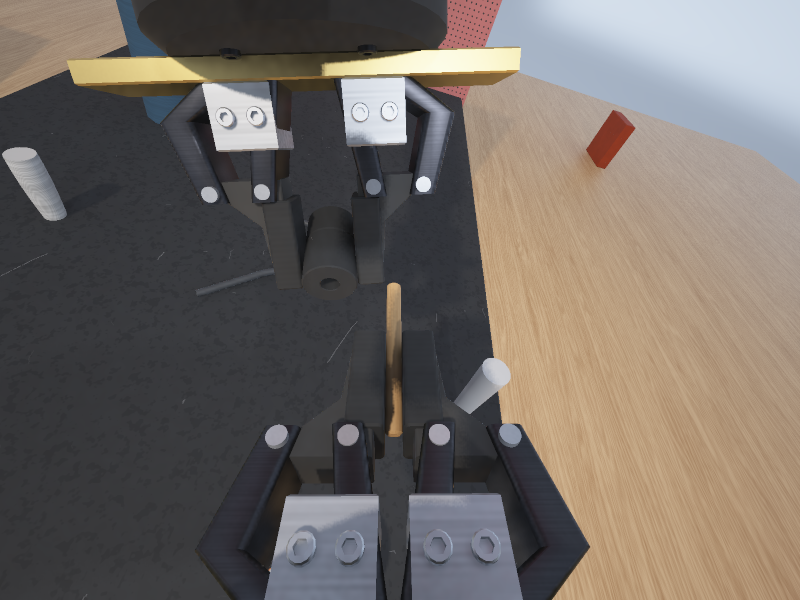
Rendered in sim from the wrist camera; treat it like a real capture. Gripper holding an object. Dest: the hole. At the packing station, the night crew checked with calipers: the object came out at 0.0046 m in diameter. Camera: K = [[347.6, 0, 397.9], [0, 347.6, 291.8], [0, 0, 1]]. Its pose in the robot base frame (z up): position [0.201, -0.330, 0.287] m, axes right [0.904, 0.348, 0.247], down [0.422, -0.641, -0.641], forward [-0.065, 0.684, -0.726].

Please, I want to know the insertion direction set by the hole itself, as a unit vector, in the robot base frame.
[-0.45, 0.89, 0.05]
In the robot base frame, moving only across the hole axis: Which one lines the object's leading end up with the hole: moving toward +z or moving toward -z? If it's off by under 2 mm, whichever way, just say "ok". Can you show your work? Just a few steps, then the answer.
Move to the right ≈ -21.2 mm, along [0.88, 0.43, 0.19]
Move further from the camera ≈ -0.8 mm, along [0.14, 0.13, -0.98]
z: -21.2 × 0.19 + -0.8 × -0.98 = -3.2 mm
So: -z
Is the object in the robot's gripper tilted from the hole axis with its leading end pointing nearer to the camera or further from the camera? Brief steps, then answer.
Leading end at [393, 285]
30 mm back along its center line: [393, 369]
If it were straight, that would be at [401, 367]
The difference has a component of 1.5 px further from the camera
At about 1.54 px/mm, that's 1.5 / 1.54 = 1.0 mm
Its tail end leans asin(1.0 / 30) = 2° that way, so its leading end points nearer to the camera
So: nearer
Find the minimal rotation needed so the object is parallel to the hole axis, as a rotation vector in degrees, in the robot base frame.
[-2, -1, 4]
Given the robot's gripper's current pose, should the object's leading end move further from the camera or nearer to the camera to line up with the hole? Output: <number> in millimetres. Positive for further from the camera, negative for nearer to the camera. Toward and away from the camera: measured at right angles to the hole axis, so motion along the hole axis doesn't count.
-0.8
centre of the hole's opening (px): [329, 284]
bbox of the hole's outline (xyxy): [320, 278, 339, 290]
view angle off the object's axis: 53°
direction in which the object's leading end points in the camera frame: [-0.01, -0.81, 0.58]
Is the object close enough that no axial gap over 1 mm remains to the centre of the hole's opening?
yes
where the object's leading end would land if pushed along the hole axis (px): [393, 284]
